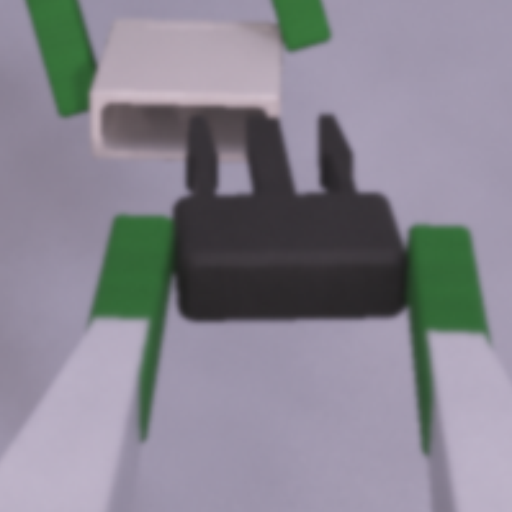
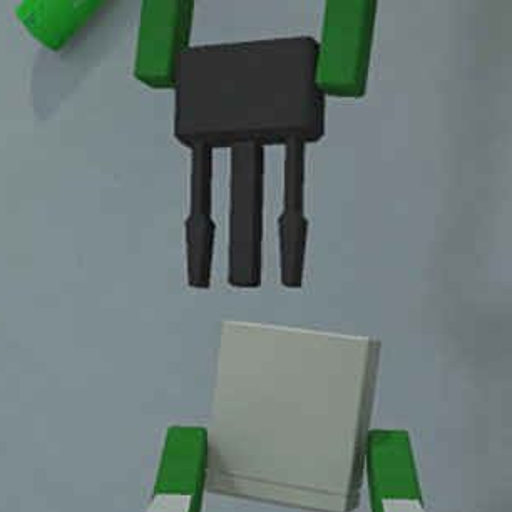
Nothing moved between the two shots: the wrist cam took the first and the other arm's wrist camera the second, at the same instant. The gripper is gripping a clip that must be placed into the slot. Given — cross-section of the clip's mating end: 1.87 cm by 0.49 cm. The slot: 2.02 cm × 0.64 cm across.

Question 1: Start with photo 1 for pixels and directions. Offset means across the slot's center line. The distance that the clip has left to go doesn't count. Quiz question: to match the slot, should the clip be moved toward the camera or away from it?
Away from it
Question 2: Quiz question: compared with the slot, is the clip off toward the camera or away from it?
Toward it
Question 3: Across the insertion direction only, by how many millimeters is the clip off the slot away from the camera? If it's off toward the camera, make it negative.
-3 mm
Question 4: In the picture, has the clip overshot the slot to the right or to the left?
It has overshot to the right.
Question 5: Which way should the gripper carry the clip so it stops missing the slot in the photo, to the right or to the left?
It should carry it to the left.
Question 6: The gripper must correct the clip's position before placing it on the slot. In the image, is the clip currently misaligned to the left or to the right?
To the right
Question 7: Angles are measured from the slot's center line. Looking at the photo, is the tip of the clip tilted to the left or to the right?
To the left.
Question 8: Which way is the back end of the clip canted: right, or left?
It's canted right.
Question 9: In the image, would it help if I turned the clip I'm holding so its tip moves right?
Yes
